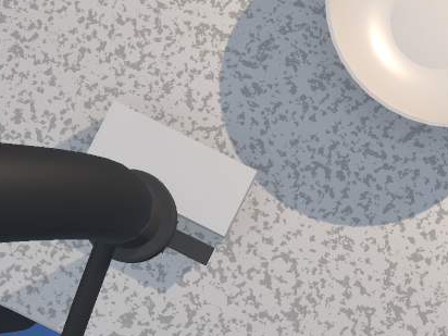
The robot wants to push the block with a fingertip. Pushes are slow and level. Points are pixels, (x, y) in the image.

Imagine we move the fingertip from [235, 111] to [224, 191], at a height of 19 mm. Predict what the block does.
It slides, and turns clockwise by about 20° (seen from above).
